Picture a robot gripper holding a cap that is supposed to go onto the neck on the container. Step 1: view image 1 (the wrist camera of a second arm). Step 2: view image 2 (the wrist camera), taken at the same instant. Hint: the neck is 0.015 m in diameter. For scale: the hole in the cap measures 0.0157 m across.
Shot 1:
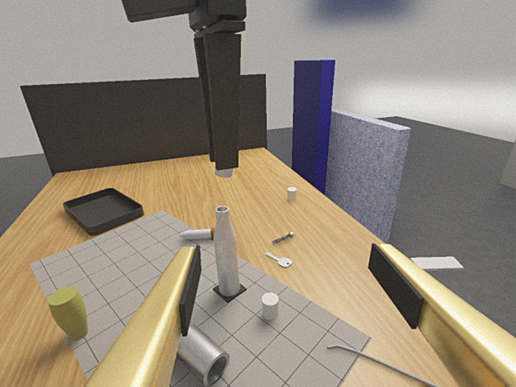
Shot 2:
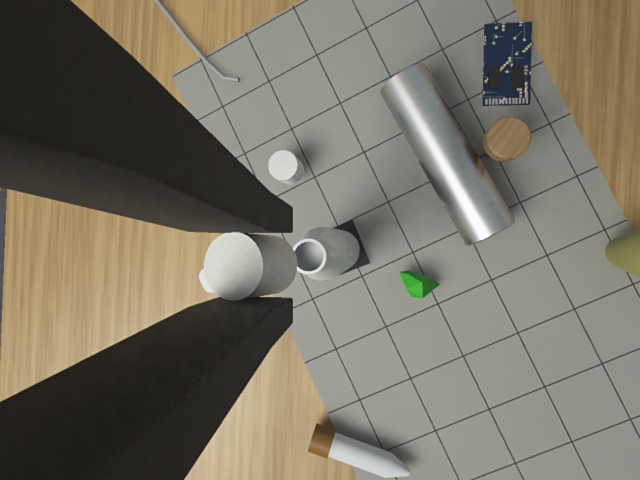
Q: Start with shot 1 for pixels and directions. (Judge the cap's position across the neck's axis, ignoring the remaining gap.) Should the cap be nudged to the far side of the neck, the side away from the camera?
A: No

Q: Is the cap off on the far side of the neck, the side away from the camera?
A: Yes

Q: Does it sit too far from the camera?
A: Yes.

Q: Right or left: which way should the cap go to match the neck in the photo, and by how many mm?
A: Left, 4.7 mm

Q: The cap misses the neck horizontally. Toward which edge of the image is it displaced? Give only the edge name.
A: right

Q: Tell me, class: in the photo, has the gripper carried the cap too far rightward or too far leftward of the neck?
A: It has carried it too far rightward.

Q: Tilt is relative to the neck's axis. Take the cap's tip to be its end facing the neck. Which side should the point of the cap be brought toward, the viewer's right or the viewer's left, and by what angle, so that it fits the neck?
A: The viewer's right, 13°

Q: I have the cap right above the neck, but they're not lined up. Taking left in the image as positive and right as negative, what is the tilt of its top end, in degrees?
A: -13°
